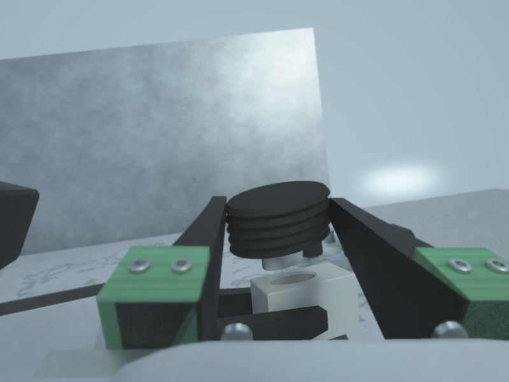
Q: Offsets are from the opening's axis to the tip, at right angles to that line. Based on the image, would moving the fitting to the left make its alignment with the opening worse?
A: Yes

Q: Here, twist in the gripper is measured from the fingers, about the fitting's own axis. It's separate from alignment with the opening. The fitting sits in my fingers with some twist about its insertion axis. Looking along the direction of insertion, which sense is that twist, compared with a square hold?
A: Counterclockwise

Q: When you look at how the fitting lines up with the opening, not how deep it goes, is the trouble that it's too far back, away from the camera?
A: No

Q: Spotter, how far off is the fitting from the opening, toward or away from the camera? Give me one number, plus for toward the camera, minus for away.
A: +2.1 mm

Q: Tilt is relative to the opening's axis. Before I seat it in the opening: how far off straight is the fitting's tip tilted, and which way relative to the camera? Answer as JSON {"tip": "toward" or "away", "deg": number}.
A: {"tip": "away", "deg": 17}

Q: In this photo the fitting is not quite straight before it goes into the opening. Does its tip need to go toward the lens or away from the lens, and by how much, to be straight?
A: Toward the lens, 17°
